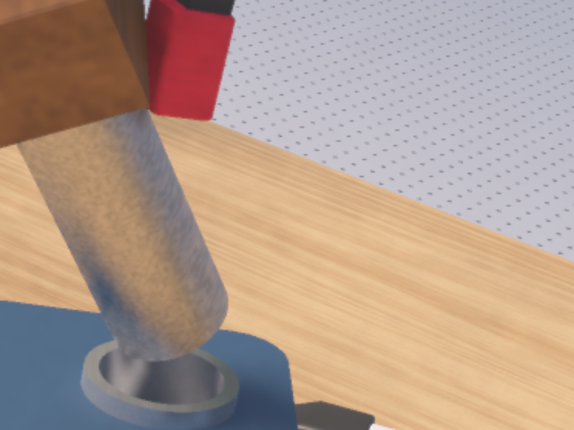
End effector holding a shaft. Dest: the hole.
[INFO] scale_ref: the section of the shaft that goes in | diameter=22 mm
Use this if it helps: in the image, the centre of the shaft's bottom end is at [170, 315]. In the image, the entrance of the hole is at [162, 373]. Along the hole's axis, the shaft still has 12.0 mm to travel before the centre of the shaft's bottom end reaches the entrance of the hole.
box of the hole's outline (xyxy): [99, 344, 224, 404]
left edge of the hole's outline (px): [99, 363]
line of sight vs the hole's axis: 63°
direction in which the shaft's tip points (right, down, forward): [0.28, 0.64, 0.72]
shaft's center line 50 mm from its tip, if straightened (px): [214, 51]
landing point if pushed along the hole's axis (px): [160, 374]

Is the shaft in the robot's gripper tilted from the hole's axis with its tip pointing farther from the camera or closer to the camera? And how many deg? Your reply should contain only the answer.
farther, 23°

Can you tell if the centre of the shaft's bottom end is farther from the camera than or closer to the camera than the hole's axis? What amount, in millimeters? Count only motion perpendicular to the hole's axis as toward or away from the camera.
closer, 0.1 mm
